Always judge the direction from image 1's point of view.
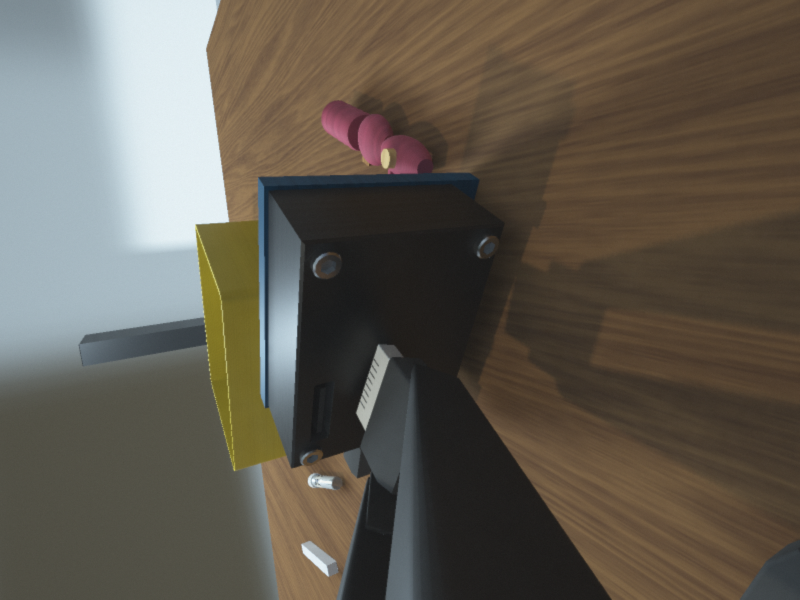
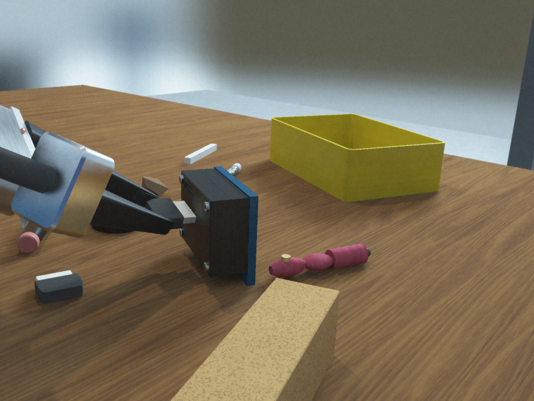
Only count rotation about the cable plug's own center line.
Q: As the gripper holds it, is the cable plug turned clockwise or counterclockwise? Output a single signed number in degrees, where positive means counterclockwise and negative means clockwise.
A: 3
